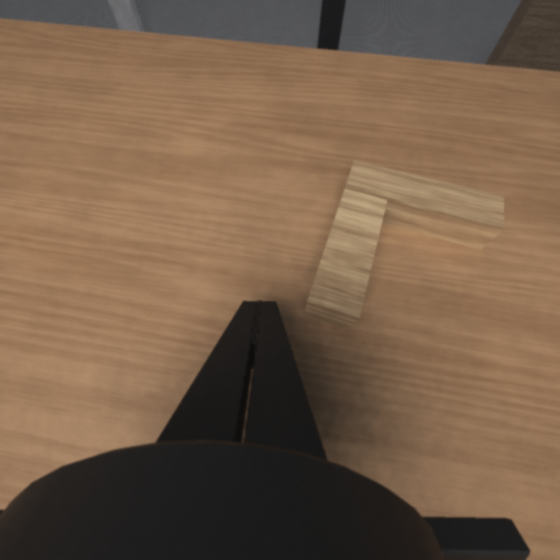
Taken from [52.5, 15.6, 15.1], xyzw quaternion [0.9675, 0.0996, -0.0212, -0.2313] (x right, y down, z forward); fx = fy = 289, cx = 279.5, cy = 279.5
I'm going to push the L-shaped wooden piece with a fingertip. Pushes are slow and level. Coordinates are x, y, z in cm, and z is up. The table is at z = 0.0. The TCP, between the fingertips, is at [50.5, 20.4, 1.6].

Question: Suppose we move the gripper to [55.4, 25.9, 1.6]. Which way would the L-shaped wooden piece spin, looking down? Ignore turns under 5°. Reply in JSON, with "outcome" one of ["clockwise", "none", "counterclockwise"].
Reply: {"outcome": "counterclockwise"}

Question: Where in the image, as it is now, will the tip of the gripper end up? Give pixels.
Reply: [365, 238]

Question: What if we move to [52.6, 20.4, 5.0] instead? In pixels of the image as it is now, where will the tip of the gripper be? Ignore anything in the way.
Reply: [307, 289]

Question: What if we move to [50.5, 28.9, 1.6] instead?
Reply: [291, 186]
